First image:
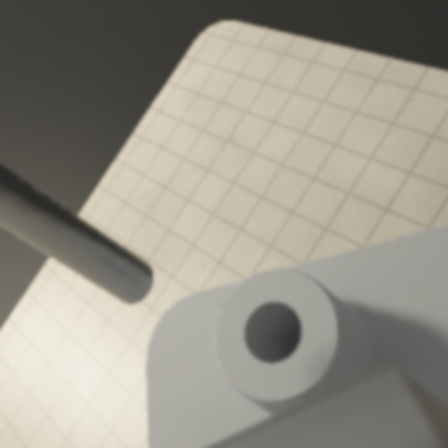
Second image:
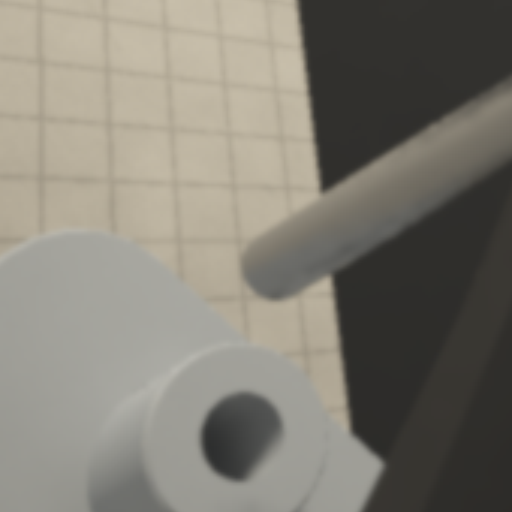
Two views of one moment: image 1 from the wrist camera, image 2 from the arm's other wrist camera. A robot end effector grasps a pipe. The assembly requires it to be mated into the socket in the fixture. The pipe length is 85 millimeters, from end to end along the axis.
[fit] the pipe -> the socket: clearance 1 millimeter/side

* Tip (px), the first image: [133, 281]
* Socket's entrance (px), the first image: [272, 331]
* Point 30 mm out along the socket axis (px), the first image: [152, 244]
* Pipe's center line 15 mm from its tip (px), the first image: [73, 242]
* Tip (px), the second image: [275, 265]
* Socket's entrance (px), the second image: [243, 435]
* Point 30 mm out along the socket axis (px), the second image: [427, 326]
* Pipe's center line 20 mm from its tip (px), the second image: [398, 191]
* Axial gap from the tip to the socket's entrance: 16.6 mm
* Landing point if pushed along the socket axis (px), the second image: [179, 328]
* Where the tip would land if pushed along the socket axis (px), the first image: [195, 324]
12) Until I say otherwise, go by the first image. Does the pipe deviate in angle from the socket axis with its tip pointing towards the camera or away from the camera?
Away
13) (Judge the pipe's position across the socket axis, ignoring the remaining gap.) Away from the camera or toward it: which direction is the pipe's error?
Away from the camera.
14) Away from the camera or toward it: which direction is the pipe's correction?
Toward the camera.
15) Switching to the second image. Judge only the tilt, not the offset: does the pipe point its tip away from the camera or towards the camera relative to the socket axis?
Away
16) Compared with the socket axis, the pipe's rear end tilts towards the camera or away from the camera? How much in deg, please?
2 degrees towards
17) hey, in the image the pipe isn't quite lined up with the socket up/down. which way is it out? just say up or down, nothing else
up
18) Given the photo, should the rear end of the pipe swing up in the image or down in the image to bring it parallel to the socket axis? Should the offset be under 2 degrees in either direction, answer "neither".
neither
